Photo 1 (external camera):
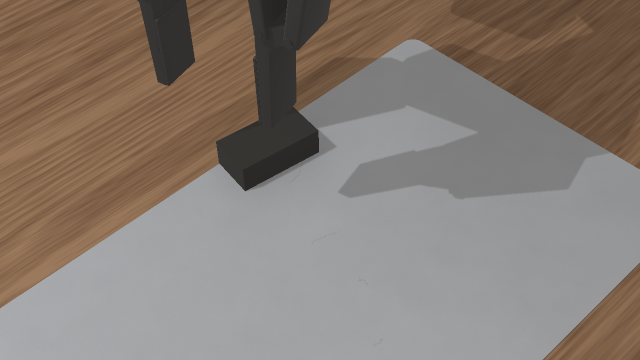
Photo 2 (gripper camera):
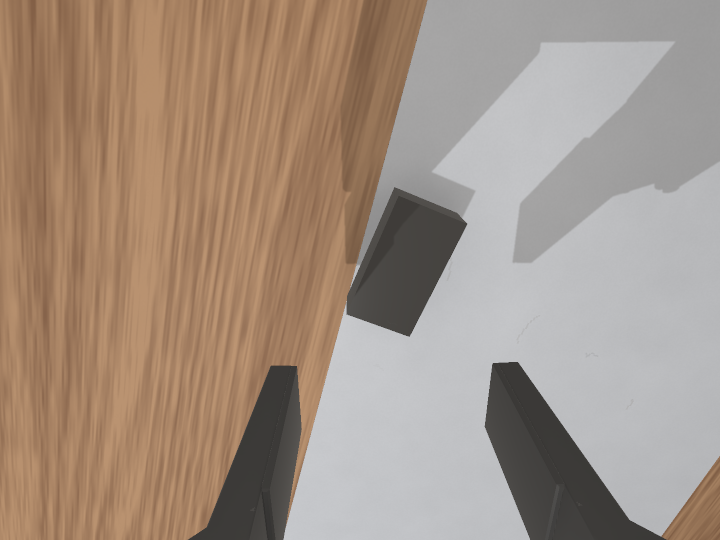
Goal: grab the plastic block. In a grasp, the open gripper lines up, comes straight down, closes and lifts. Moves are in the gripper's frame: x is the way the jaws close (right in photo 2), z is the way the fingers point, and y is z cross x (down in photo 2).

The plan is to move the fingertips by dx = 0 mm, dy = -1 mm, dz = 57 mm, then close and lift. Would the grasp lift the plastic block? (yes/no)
yes
